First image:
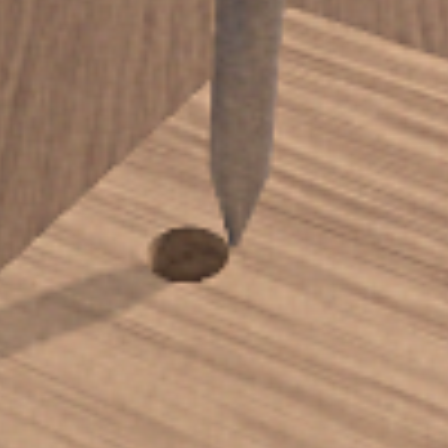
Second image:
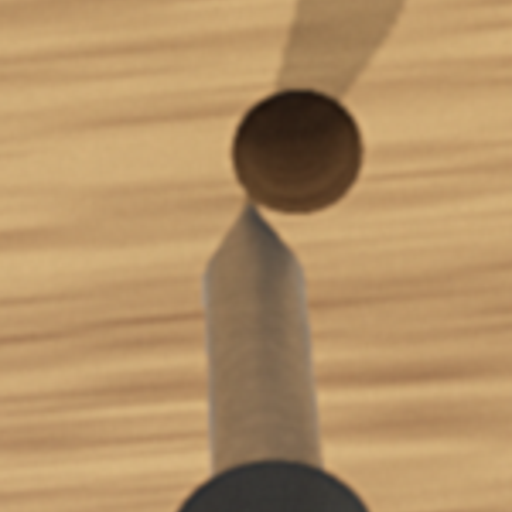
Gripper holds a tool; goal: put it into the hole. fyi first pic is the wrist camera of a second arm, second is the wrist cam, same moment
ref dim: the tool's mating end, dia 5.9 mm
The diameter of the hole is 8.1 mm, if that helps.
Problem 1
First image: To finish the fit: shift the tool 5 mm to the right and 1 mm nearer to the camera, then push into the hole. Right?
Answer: Not yet. That move goes the wrong way. Tilt the tool's back end 5.8° to the left and 6.2° nearer to the camera, pivoting on its leading end. Move the tool 5 mm to the left and 1 mm nearer to the camera. Then push it straight in.
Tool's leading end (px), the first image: (234, 244)
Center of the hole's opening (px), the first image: (187, 254)
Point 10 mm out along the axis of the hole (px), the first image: (180, 173)
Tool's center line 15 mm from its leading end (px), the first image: (243, 109)
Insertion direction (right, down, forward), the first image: [-0.02, 0.69, 0.72]
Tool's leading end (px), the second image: (249, 210)
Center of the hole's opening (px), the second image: (297, 152)
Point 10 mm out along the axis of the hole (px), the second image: (306, 205)
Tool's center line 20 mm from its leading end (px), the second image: (260, 378)
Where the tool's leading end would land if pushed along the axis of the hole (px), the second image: (249, 209)
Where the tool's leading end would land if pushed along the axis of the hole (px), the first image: (234, 245)

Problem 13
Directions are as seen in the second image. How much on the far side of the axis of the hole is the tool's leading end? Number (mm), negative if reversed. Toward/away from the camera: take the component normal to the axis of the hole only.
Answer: 3

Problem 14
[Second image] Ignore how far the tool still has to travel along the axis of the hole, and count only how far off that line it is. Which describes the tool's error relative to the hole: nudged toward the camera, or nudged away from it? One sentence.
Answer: It's nudged away from the camera.

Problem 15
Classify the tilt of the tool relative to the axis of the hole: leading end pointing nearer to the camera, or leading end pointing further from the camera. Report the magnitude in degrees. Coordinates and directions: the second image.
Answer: 8.3° nearer

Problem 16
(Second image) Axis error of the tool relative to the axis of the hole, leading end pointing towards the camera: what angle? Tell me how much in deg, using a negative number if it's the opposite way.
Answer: 8.3
